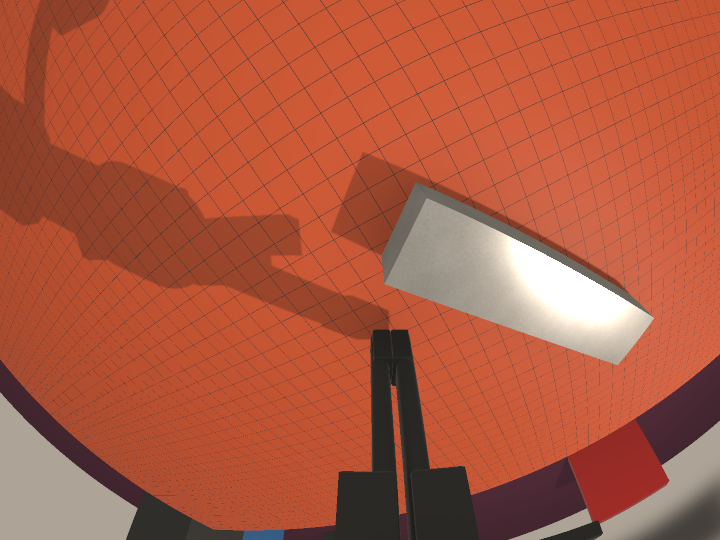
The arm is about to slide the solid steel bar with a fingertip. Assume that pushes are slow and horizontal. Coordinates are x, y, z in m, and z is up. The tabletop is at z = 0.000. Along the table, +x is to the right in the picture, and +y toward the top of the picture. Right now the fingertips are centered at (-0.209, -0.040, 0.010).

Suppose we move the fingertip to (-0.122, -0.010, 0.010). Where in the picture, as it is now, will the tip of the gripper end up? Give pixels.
(556, 292)

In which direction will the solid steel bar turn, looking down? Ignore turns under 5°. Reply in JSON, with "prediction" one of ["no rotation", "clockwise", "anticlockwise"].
{"prediction": "no rotation"}

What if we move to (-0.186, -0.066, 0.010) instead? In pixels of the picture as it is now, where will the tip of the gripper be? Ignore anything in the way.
(428, 377)
